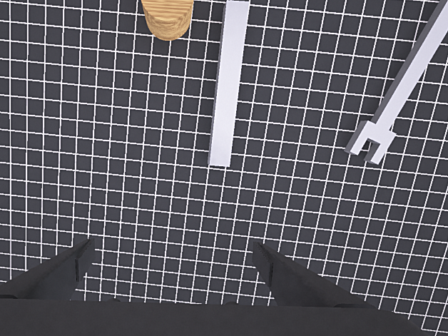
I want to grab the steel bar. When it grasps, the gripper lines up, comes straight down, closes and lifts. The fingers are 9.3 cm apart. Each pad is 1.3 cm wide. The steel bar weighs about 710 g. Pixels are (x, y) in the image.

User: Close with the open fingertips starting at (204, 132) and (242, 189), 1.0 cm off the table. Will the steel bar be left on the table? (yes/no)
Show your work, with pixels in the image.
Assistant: Way in: clear.
The fingers overlap it by 0.8 cm from their tips.
They meet a corner or a slope.
That's too steep for friction to hold.
Answer: yes
